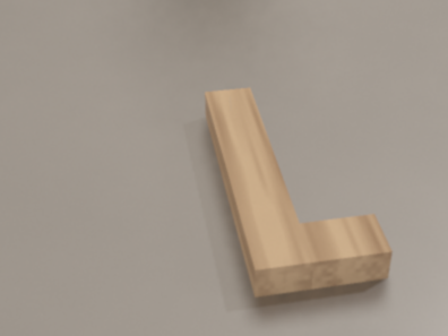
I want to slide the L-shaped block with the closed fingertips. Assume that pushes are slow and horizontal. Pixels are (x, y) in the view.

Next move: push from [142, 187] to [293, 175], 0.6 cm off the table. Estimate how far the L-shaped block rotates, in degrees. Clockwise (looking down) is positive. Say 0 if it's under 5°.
19
